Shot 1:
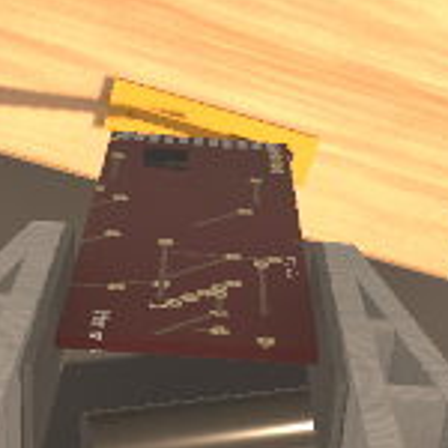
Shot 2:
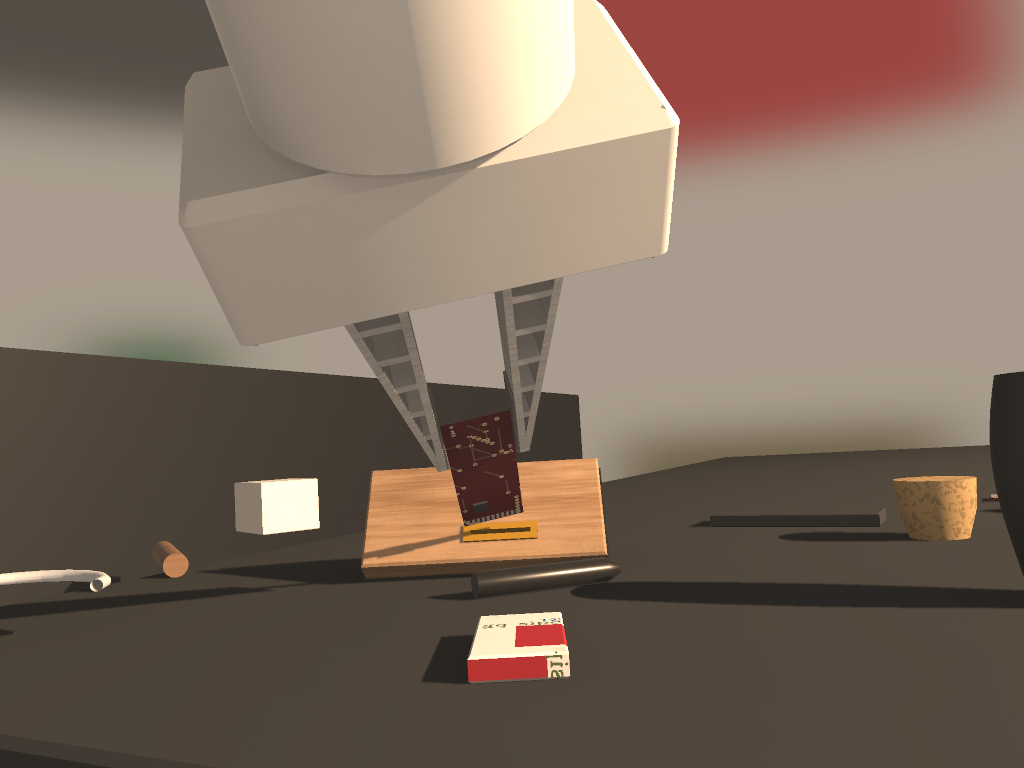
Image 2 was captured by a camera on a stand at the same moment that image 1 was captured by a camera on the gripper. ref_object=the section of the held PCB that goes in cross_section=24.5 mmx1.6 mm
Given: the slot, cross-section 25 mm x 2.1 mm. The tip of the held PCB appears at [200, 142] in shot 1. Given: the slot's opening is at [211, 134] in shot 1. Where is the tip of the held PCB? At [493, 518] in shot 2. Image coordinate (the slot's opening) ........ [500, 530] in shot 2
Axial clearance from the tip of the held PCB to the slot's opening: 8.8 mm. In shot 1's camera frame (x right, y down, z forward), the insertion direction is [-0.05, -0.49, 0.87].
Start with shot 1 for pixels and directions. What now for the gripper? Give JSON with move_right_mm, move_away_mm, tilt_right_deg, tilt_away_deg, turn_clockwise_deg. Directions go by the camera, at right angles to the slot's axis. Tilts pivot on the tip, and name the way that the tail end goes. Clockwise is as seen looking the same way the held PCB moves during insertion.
{"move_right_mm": 1.6, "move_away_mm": 1.4, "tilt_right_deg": 0, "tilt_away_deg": 0, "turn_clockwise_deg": 12}
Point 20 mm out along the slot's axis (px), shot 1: [210, 178]
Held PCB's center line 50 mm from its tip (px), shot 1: [192, 281]
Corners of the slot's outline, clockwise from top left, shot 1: [130, 103], [295, 152], [290, 165], [126, 116]
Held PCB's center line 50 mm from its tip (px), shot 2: [480, 447]
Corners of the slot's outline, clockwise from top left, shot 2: [470, 530], [530, 526], [530, 531], [470, 534]
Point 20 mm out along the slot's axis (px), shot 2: [495, 505]
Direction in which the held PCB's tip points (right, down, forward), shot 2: [0.08, 0.63, 0.77]
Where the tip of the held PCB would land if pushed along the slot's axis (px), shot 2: [495, 528]
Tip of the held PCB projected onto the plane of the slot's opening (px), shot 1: [201, 124]
